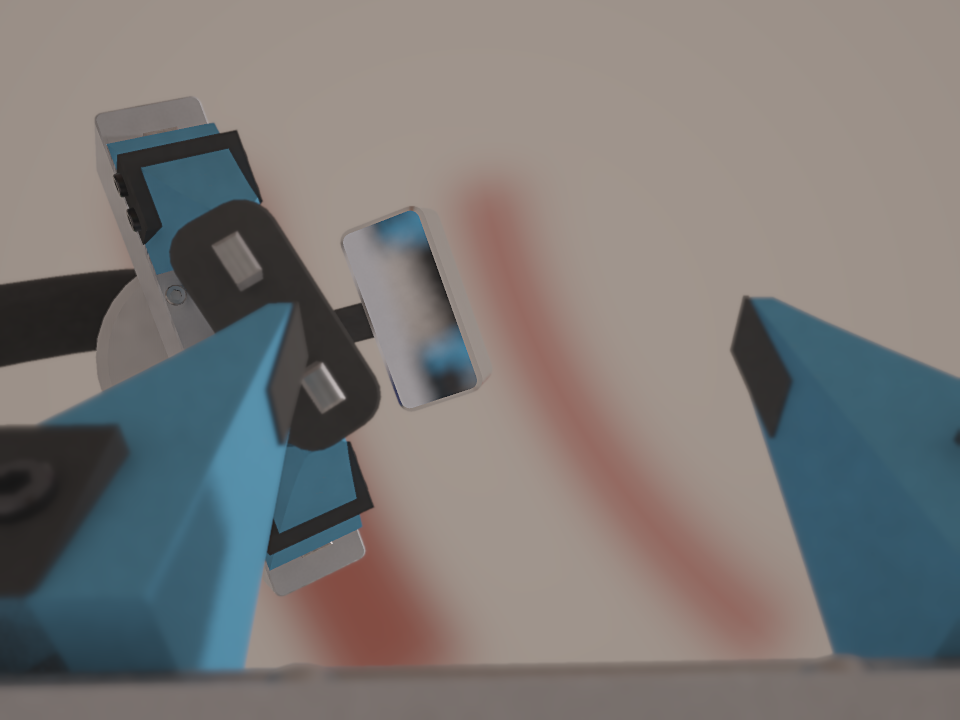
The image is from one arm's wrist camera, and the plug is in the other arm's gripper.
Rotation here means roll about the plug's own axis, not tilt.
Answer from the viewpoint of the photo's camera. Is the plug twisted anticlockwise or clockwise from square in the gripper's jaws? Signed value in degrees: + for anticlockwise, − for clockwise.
13
